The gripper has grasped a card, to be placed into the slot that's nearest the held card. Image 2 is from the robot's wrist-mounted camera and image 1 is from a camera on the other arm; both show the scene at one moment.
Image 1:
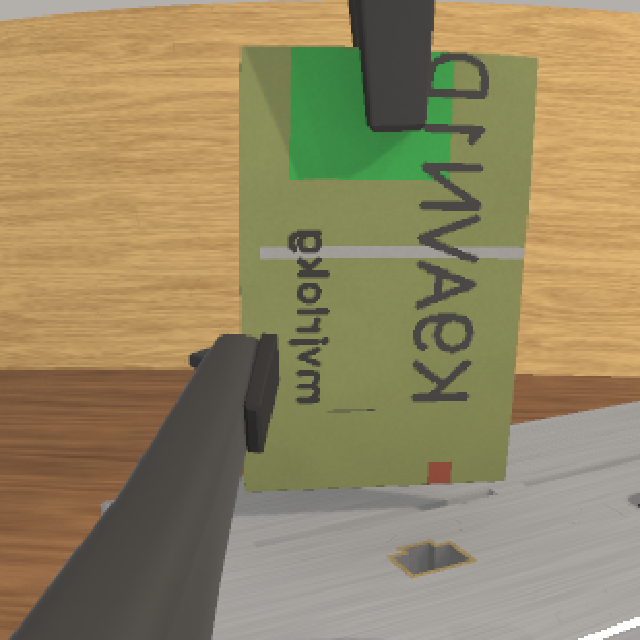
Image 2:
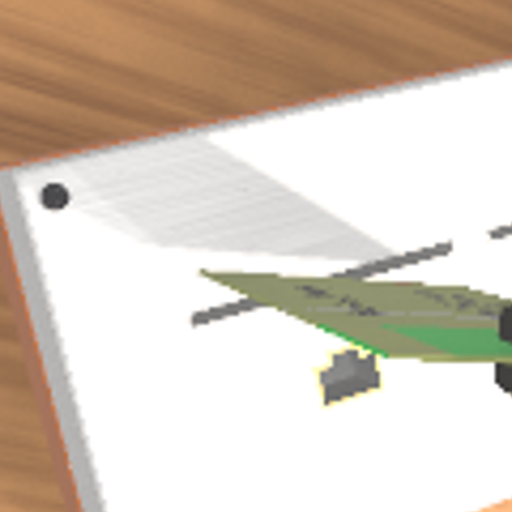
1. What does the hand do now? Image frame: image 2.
Tilt the card's rear end 2° up in the image, pivoting on its leading end. Twist it 18° counterclockwise, as seen from its rear end. Move the card 0.0008 m down in the image and 0.0010 m away from the camera. Then slide it straight in.

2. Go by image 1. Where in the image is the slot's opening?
(381, 517)

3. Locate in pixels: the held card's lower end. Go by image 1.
(377, 486)

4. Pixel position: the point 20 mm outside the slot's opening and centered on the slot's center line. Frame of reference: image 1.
(383, 426)

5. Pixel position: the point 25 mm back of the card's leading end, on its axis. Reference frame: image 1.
(381, 370)

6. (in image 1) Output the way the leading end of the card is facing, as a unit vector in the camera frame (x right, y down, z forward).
[-0.03, 0.92, 0.39]

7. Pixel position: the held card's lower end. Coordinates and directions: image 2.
(336, 279)

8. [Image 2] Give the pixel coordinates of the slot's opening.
(328, 281)

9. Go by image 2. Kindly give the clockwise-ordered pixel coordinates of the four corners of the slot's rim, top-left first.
(188, 313), (451, 239), (454, 252), (192, 328)

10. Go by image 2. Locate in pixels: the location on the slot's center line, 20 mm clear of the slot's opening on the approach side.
(366, 291)

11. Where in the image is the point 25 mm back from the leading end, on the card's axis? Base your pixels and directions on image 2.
(389, 297)

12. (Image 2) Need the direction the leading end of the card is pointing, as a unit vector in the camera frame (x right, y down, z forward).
[-0.46, -0.11, 0.88]

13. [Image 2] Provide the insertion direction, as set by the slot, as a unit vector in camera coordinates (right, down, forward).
[-0.45, -0.07, 0.89]

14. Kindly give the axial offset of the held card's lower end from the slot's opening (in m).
0.0066

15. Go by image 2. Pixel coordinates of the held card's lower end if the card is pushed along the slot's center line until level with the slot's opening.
(324, 276)

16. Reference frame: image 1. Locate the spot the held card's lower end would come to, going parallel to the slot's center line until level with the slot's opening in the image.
(376, 515)
